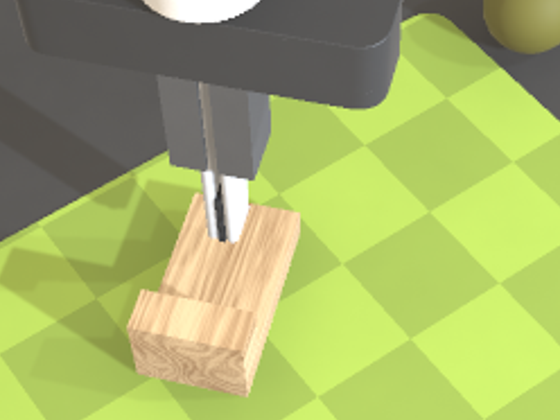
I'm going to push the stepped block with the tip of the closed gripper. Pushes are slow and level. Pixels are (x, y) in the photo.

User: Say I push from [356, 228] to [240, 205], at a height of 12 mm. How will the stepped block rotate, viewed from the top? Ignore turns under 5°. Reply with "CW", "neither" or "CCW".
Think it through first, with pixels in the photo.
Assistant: In the photo, it goes mostly left.
The center of mass is at [213, 302].
The push's line passes above the center of mass.
Pushing left, above the center of mass, turns it counterclockwise.
Answer: CCW
